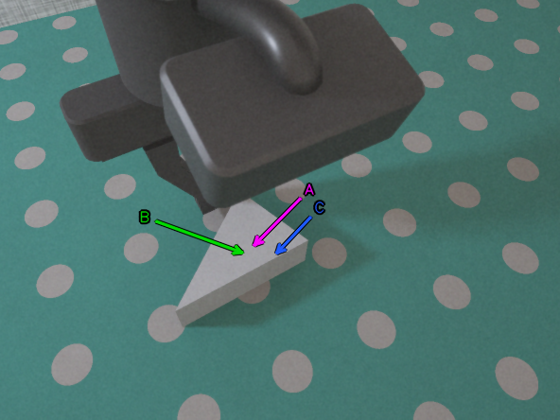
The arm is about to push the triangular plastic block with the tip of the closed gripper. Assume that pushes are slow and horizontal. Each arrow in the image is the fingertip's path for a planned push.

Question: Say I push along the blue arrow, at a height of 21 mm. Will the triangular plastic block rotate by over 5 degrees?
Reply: Yes
